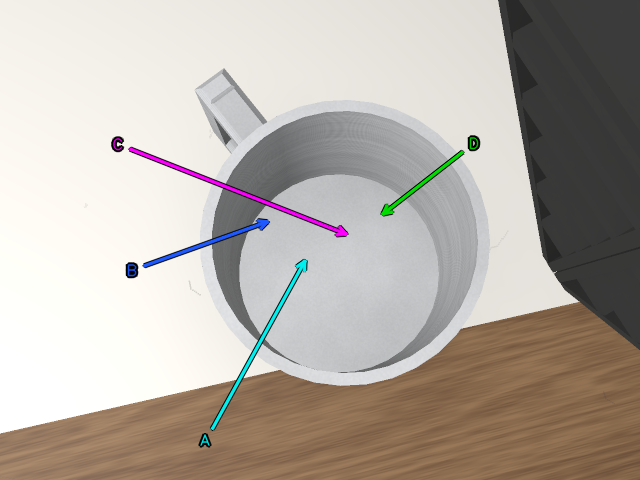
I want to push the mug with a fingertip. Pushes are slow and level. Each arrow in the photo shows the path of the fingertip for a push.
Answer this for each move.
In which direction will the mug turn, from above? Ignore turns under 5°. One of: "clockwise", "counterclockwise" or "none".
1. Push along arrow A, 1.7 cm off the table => clockwise
